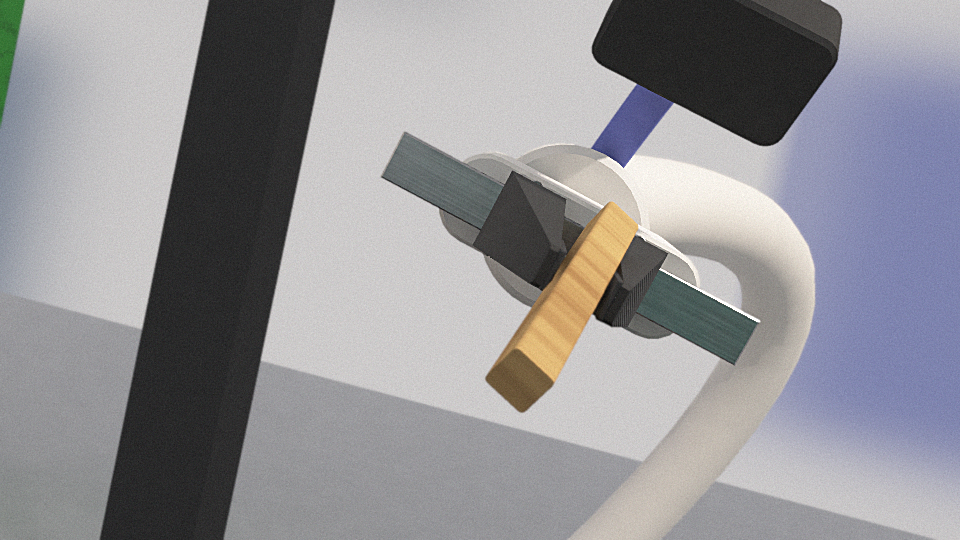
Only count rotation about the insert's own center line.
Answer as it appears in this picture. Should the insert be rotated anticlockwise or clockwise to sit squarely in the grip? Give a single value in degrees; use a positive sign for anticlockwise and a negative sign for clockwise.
14
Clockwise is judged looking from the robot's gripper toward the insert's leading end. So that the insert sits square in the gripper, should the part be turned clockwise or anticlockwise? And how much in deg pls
14° clockwise
